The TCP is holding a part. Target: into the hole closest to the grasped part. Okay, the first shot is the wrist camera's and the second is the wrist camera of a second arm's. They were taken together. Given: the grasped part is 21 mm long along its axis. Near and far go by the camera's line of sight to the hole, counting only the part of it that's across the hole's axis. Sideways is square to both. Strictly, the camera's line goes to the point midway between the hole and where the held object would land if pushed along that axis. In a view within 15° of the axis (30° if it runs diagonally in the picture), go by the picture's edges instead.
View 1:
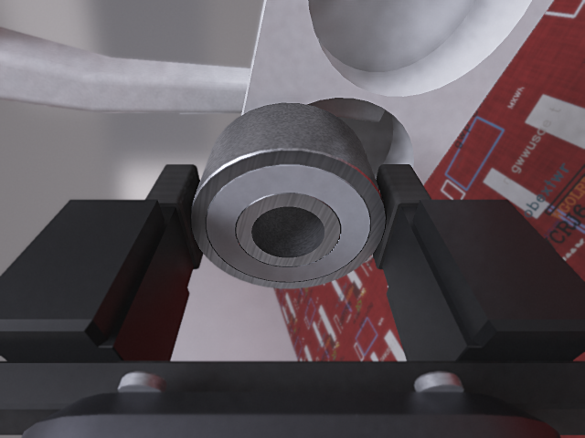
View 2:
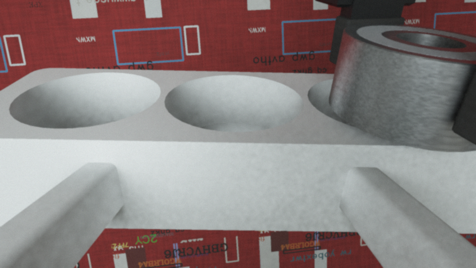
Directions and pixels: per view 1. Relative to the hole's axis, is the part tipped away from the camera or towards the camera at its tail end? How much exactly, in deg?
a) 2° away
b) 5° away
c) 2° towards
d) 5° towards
a

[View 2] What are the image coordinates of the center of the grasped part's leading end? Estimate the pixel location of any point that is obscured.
(405, 111)

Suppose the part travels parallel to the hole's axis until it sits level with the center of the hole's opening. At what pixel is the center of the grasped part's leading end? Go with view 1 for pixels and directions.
(287, 176)

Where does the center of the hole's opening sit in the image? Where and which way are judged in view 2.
(376, 101)

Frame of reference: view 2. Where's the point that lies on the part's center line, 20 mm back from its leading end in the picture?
(428, 43)

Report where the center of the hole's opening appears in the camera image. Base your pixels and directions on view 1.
(332, 177)

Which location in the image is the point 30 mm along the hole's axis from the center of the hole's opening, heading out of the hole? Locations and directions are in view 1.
(349, 254)

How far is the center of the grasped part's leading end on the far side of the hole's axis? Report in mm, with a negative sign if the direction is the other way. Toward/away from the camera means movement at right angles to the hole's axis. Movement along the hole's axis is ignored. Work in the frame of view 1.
-2.3

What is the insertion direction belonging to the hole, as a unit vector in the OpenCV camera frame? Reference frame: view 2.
[-0.02, 0.87, 0.50]

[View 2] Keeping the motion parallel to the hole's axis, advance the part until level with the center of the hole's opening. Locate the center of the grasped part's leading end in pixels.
(402, 118)

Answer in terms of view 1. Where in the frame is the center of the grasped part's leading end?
(287, 180)

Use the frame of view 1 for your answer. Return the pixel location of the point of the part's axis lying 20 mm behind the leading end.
(288, 231)

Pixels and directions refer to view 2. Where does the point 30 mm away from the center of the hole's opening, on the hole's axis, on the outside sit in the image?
(401, 5)

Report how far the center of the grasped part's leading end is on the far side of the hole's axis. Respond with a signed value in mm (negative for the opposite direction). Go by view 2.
-9.6
